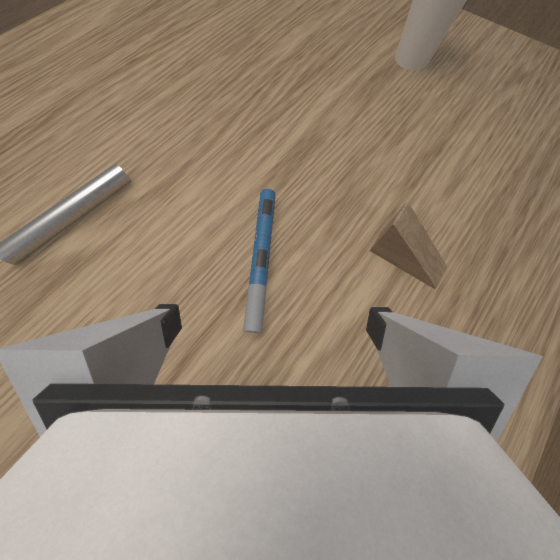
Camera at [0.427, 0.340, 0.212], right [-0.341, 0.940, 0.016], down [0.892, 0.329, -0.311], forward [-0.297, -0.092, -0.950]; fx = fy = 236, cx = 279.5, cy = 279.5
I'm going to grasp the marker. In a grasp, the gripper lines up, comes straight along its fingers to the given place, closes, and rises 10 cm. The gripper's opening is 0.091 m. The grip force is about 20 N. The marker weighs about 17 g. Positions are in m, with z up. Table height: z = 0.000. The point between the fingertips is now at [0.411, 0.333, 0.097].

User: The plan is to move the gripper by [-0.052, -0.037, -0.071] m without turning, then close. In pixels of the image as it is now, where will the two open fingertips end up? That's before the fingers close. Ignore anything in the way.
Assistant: [201, 257] and [308, 259]

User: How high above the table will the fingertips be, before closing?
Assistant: 0.026 m

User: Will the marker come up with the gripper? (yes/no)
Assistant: no
